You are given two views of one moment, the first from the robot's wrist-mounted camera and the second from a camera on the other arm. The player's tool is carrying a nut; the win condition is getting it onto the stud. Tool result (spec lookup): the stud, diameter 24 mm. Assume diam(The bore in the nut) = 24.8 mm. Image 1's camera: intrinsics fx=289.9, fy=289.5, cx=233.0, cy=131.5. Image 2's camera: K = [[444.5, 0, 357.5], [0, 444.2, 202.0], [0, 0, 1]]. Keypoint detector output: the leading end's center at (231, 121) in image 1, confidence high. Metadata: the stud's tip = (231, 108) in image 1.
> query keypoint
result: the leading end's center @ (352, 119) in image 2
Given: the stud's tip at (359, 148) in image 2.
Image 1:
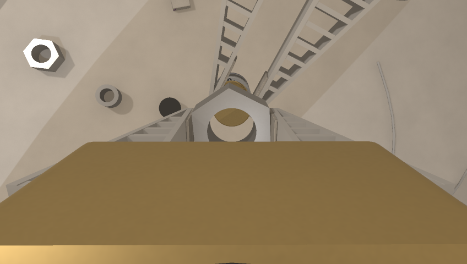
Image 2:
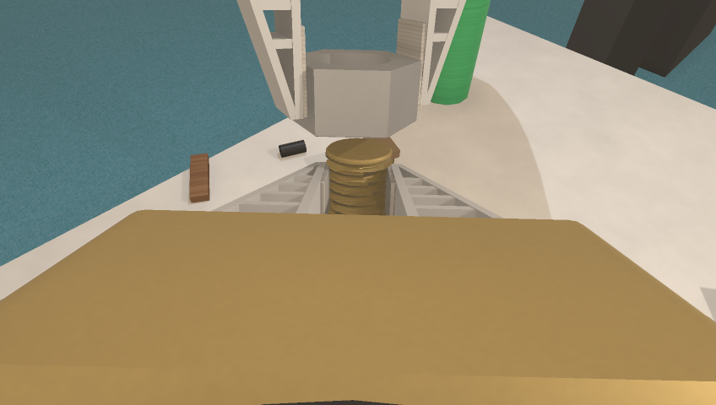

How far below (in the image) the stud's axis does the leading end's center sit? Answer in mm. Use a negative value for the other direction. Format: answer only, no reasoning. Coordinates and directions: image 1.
+5.7
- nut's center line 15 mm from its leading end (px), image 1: (231, 129)
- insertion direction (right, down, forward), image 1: [-0.01, -0.30, 0.95]
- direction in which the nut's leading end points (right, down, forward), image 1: [-0.01, -0.30, 0.95]
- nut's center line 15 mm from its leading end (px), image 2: (353, 75)
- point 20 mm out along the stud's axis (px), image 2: (360, 90)
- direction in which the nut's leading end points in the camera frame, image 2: [-0.02, 0.89, 0.46]
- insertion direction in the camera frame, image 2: [-0.02, 0.89, 0.46]
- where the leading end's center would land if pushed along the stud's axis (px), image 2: (352, 143)
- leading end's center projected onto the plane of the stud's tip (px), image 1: (231, 117)
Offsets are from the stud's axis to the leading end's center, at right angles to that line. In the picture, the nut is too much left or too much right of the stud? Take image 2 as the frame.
Too much left
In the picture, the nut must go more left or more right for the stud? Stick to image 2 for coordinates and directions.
More right
